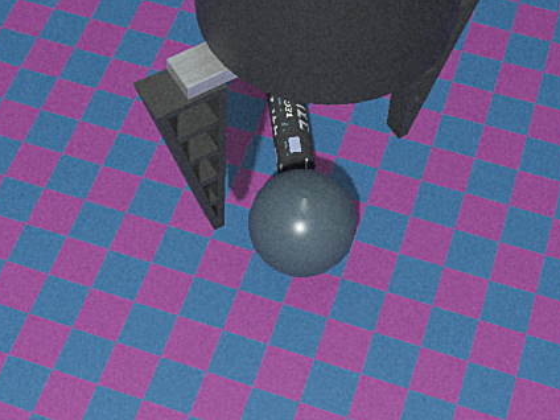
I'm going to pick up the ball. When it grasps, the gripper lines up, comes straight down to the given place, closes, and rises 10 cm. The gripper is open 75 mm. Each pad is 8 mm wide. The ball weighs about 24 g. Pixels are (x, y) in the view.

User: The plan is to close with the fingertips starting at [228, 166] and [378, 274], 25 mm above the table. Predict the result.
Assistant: It's held firmly, and lifts cleanly.
